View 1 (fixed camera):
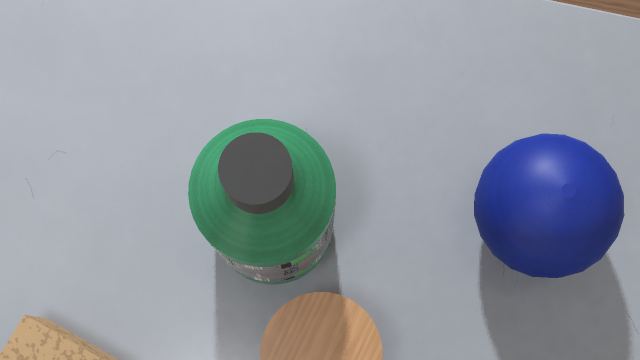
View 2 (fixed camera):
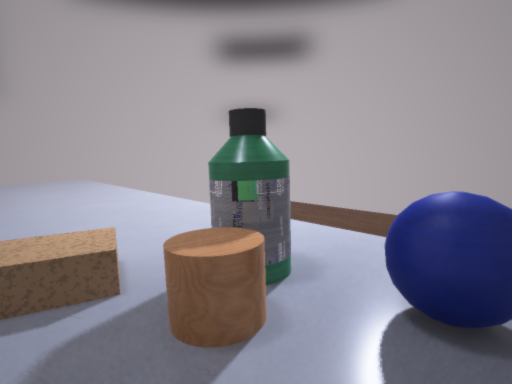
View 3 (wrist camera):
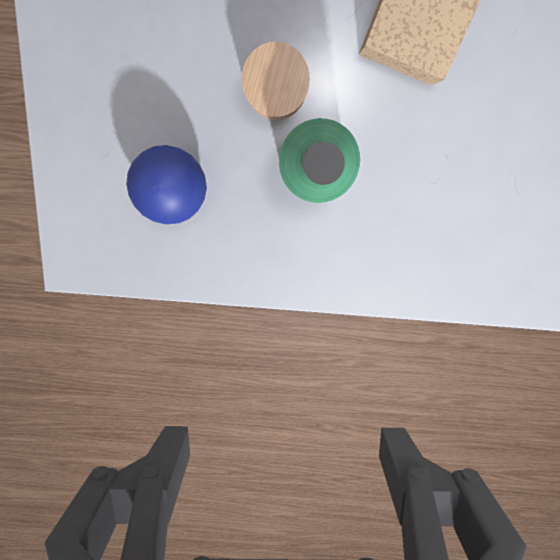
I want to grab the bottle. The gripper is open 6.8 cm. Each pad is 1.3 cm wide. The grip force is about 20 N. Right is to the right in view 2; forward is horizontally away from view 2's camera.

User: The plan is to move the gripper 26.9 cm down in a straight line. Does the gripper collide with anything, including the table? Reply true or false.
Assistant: false
